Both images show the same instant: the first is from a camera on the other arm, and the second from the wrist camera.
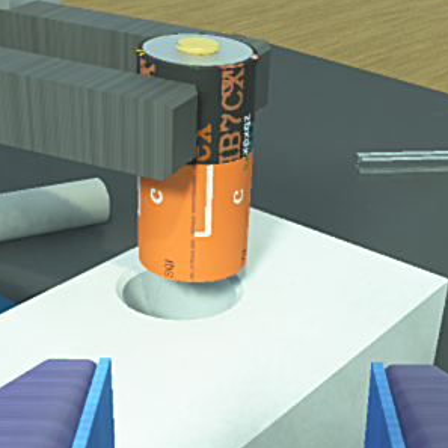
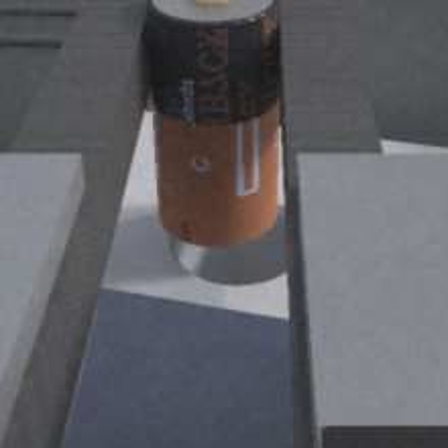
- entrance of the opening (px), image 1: (179, 287)
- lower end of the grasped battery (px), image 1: (192, 257)
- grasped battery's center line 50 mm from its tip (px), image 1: (197, 48)
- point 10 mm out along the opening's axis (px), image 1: (180, 250)
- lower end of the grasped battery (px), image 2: (218, 210)
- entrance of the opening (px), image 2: (239, 237)
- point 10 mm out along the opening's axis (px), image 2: (238, 199)
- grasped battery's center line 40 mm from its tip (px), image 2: (214, 44)
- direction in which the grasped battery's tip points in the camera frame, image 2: [0.00, 0.92, 0.40]
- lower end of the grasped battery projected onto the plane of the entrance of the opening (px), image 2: (218, 234)
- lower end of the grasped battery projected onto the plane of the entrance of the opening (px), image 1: (192, 280)
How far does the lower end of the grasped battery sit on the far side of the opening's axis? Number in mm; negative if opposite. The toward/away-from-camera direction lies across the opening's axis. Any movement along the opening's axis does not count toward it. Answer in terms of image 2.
1.4
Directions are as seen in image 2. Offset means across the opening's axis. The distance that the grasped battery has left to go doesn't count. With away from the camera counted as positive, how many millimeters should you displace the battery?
-1.4 mm
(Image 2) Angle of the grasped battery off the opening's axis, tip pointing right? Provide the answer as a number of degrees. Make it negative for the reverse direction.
0
